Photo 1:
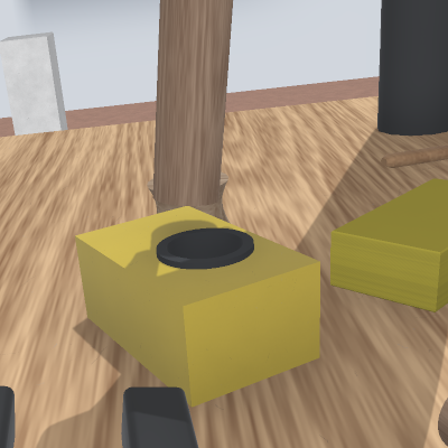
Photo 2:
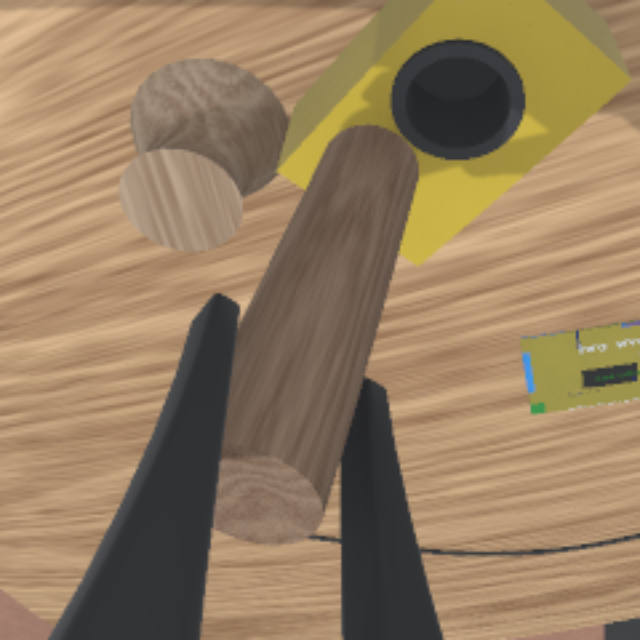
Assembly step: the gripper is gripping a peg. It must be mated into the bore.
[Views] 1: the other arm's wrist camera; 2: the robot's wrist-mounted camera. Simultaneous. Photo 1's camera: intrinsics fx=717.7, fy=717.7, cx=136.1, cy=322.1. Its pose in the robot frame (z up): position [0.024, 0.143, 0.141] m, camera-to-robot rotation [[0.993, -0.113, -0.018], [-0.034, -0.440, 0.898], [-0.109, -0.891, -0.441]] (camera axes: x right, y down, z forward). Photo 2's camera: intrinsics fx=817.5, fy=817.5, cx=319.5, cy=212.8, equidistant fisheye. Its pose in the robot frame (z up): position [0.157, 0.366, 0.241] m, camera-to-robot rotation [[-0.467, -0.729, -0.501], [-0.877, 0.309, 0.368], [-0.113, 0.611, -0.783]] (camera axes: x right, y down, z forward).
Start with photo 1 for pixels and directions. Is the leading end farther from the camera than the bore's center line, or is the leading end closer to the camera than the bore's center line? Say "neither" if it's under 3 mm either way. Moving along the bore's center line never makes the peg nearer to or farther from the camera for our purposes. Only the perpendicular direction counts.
Farther

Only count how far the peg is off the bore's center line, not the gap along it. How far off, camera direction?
28 mm too far from the camera.

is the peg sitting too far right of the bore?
no

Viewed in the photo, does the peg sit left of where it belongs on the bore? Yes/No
Yes

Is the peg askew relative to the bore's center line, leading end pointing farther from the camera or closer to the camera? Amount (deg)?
4° closer

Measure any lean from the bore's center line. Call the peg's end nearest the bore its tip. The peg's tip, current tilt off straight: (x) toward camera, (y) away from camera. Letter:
x
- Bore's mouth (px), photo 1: (204, 244)
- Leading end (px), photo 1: (185, 198)
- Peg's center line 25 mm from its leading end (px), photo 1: (189, 137)
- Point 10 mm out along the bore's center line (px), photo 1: (202, 219)
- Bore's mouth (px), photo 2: (458, 104)
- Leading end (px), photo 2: (370, 168)
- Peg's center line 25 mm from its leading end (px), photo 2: (352, 215)
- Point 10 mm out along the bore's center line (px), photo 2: (459, 122)
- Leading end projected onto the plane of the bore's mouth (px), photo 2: (372, 148)
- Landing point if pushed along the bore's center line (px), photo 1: (187, 222)
